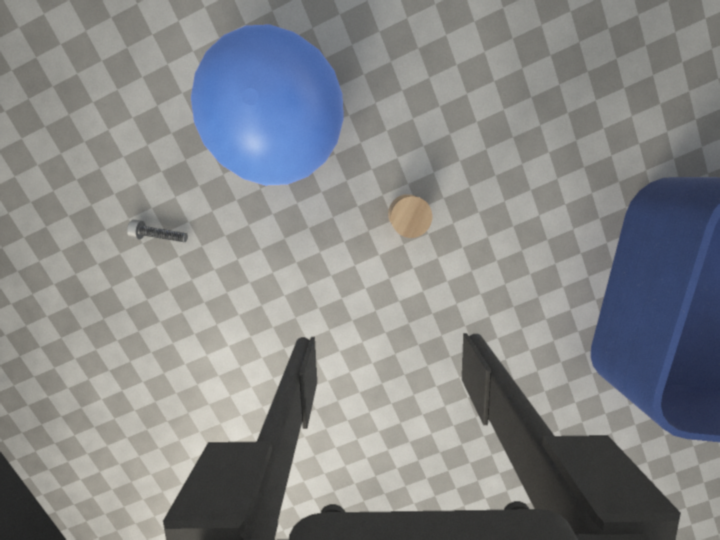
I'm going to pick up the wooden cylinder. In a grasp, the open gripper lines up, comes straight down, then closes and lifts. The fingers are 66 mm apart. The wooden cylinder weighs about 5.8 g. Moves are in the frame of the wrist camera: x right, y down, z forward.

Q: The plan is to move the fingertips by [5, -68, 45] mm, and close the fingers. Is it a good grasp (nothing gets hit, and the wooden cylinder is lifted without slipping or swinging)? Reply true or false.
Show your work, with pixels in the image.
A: Open fingertips: [334, 221] and [450, 218]
Their height above the table: 15 mm
Way in: clear.
The fingers overlap it by 10 mm from their tips.
Width at the pads: 21 mm
Once gripped, the pads press on it head-on.
Weight: about 5.8 g
Center of mass: [409, 215], 2 mm horizontally from the middle of where it's gripped
The pads can hold that.
Answer: true
